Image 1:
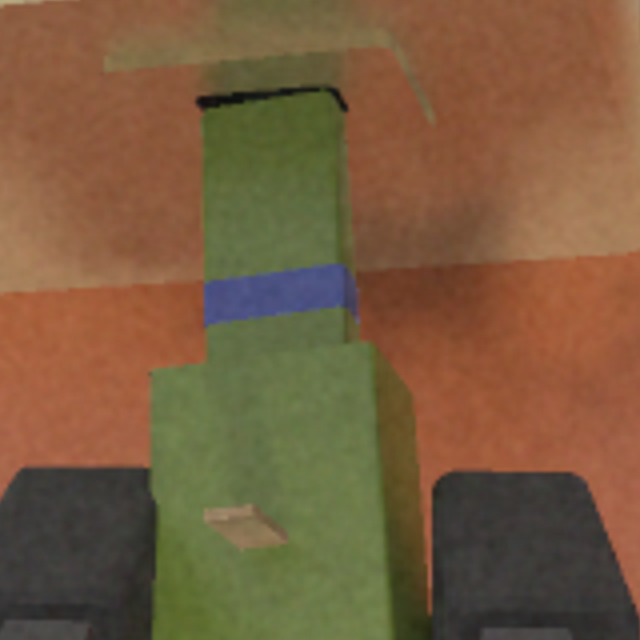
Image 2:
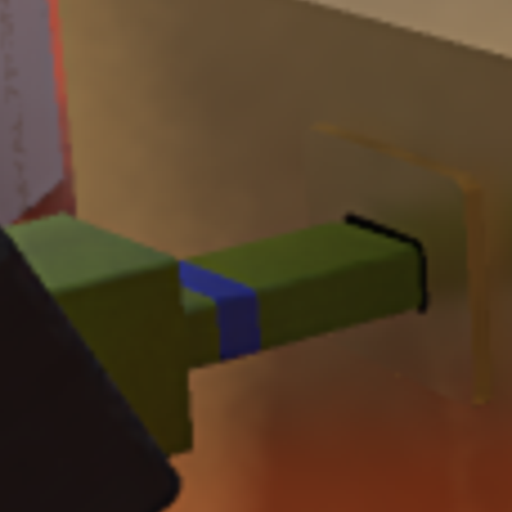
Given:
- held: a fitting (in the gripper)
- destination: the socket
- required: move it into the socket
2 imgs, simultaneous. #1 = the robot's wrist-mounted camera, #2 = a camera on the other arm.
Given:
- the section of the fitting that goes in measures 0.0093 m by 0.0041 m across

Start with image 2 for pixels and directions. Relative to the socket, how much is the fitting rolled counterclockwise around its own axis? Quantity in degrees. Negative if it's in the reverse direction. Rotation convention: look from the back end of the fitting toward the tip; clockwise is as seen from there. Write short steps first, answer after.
Across its tip, its midline runs from (377, 233) to (380, 293)
Matched to the socket, that would run from (377, 233) to (380, 293)
So it's rolled about 0°
So: 0

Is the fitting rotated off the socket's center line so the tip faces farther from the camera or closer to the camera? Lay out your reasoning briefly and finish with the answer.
Tip at (378, 263)
10 mm back along its center line: (247, 297)
If it were straight, that would be at (240, 294)
The difference has a component of 5.2 px closer to the camera
At about 7.02 px/mm, that's 5.2 / 7.02 = 0.7 mm
Its back end leans asin(0.7 / 10) = 4° that way, so its tip points farther from the camera
So: farther

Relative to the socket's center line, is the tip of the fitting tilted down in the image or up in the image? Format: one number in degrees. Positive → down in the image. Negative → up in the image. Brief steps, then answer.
Tip at (378, 263)
10 mm back along its center line: (247, 297)
If it were straight, that would be at (240, 294)
The difference has a component of 4.2 px down in the image
At about 16.13 px/mm, that's 4.2 / 16.13 = 0.3 mm
Its back end leans asin(0.3 / 10) = 2° that way, so its tip points up in the image
So: -2
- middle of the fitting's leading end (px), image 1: (272, 111)
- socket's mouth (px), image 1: (272, 105)
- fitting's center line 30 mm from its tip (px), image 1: (293, 569)
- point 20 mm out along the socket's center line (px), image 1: (260, 397)
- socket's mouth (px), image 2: (385, 262)
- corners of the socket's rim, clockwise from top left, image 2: (344, 212), (423, 244), (427, 313), (348, 278)
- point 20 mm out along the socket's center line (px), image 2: (103, 326)
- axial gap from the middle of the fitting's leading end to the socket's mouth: 0.5 mm
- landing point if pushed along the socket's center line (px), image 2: (385, 262)
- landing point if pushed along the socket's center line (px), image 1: (273, 105)
